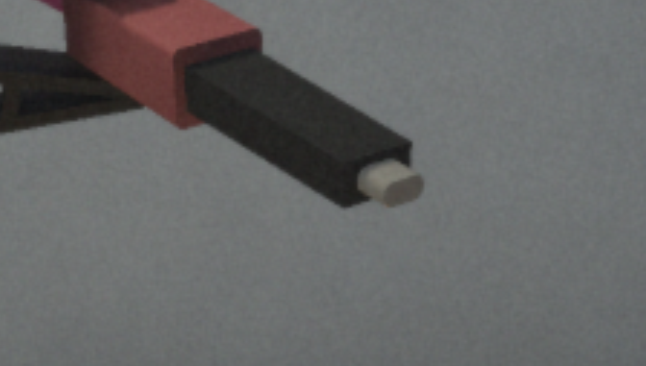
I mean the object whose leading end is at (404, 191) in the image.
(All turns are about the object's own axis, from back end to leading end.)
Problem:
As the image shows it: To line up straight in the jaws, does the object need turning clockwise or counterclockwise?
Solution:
Clockwise

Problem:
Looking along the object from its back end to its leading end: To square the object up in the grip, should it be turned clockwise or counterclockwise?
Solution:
Counterclockwise
